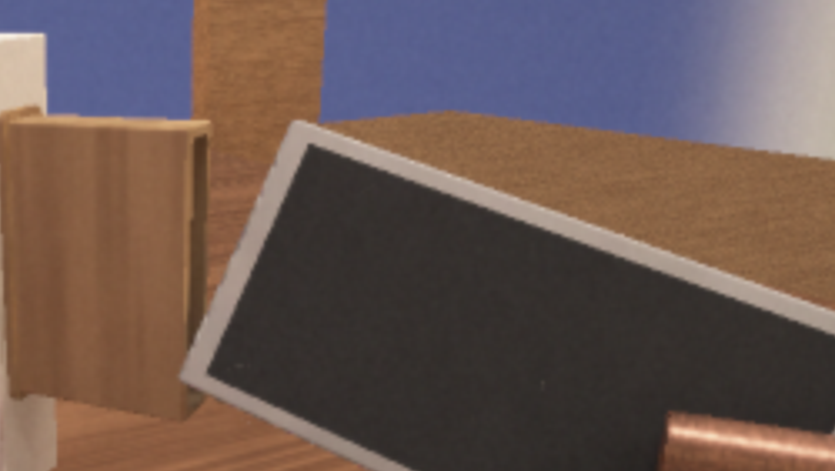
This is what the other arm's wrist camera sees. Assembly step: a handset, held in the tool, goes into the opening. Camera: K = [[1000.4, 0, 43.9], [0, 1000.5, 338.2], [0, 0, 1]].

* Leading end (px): [236, 252]
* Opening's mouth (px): [197, 276]
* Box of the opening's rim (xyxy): [187, 132, 208, 411]
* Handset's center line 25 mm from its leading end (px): [353, 301]
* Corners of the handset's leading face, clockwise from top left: [291, 121], [295, 127], [184, 376], [178, 376]
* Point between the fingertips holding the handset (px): [661, 424]
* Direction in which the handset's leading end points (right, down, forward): [-0.85, -0.41, 0.33]
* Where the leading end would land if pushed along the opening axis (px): [199, 248]
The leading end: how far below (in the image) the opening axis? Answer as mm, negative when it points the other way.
-5.7
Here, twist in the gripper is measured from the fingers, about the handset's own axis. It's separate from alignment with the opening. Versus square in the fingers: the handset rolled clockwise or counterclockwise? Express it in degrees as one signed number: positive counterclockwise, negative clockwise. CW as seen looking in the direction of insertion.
-21
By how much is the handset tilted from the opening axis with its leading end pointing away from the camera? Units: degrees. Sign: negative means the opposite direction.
-7
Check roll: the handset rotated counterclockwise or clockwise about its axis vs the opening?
Clockwise
